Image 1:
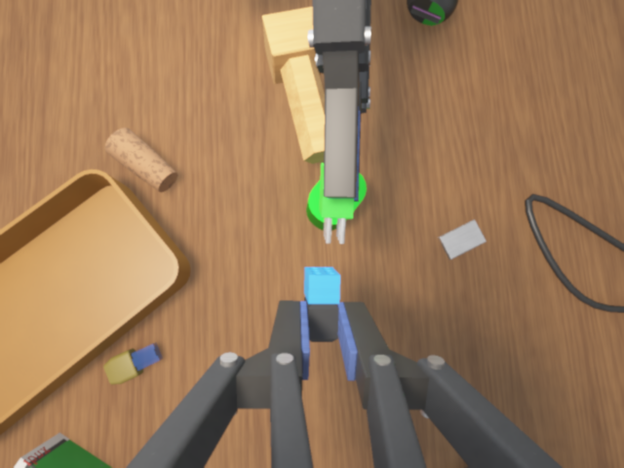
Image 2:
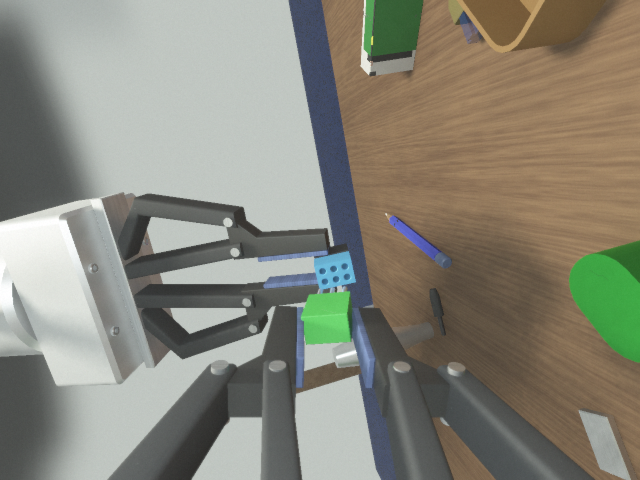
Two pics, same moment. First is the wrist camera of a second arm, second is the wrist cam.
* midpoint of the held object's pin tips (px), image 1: (333, 239)
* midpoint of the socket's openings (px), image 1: (321, 270)
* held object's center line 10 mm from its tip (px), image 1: (335, 213)
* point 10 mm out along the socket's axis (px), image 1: (322, 245)
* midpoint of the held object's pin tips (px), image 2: (333, 295)
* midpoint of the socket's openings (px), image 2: (335, 274)
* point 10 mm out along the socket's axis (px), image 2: (336, 282)
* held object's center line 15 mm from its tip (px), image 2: (330, 311)
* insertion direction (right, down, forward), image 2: [-0.01, -0.27, 0.96]
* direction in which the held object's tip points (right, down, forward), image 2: [0.13, -0.29, 0.95]
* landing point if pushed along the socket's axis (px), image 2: (332, 283)
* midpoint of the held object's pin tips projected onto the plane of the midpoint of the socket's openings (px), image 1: (332, 272)
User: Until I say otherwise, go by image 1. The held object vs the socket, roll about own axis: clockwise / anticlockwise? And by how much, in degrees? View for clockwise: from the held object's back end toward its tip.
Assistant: clockwise, 4°
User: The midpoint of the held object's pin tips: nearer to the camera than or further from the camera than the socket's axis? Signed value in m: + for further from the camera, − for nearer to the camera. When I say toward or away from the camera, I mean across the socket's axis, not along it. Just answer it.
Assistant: -0.0014
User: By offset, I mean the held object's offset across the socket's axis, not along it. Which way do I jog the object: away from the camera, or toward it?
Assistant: away
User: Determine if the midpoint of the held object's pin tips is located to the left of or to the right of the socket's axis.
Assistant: right
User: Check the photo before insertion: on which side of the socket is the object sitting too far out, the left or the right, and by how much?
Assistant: The right, 4.3 mm
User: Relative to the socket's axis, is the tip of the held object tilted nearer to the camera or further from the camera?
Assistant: further
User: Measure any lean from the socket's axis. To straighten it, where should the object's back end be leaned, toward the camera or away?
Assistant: It should be leaned away from the camera.
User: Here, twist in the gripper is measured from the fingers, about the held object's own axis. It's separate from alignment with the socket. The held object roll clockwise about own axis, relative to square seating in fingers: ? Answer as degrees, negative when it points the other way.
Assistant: -11
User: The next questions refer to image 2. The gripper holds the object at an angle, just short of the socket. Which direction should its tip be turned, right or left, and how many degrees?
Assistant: Left, 8 degrees
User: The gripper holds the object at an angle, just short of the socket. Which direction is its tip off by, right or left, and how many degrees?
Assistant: Right, 8 degrees
